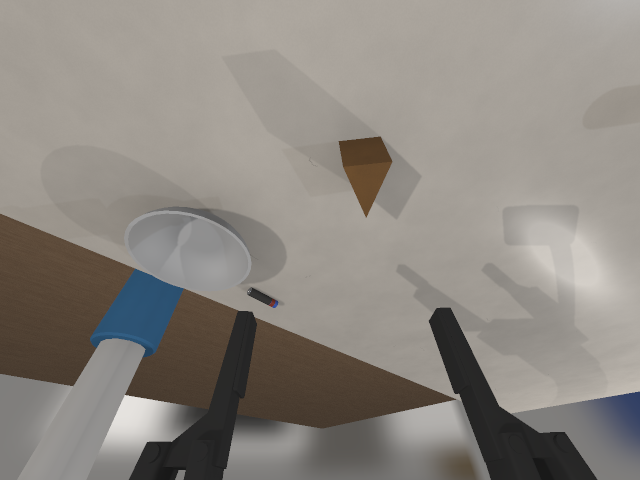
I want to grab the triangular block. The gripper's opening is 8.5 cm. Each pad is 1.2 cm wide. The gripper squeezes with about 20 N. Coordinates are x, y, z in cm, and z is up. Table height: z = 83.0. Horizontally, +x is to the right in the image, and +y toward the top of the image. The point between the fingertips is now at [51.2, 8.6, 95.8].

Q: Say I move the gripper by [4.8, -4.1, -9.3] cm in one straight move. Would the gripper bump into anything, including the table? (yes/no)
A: no
